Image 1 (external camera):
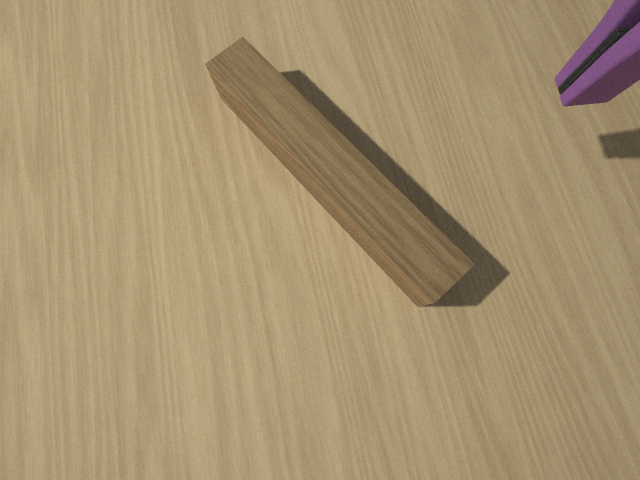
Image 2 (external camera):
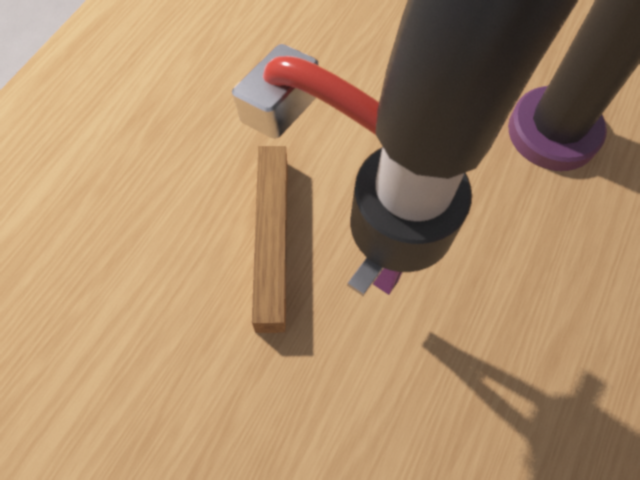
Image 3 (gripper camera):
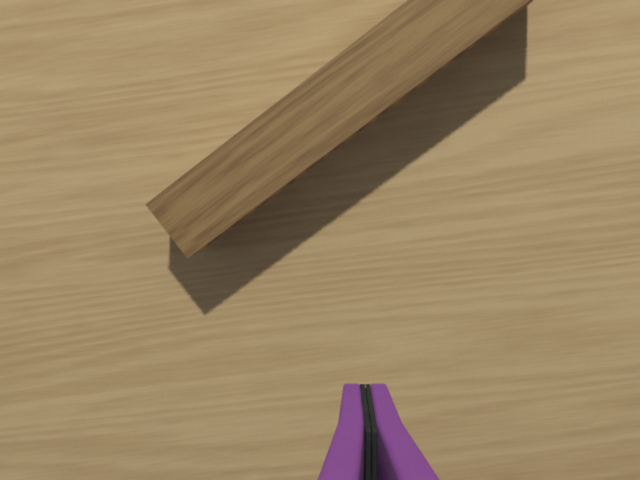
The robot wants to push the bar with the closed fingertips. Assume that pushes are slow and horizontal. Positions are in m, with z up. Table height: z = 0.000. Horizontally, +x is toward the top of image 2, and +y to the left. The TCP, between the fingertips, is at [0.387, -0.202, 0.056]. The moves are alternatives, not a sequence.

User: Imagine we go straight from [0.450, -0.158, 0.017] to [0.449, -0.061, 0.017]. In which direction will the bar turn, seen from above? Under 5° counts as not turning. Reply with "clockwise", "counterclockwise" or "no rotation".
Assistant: counterclockwise

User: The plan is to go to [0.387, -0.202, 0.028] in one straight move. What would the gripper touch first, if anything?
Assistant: Nothing

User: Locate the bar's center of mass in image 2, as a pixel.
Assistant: [271, 235]

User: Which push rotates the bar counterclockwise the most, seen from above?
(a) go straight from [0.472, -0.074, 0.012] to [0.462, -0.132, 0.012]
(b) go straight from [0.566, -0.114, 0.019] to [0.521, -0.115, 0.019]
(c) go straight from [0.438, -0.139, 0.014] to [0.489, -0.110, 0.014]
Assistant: (c)

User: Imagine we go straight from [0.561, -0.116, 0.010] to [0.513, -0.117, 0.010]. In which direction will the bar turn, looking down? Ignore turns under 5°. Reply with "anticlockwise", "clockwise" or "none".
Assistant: none

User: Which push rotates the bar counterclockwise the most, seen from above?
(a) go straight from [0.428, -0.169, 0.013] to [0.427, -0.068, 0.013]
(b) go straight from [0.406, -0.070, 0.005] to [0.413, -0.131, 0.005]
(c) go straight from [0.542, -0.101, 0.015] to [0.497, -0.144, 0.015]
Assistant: (b)
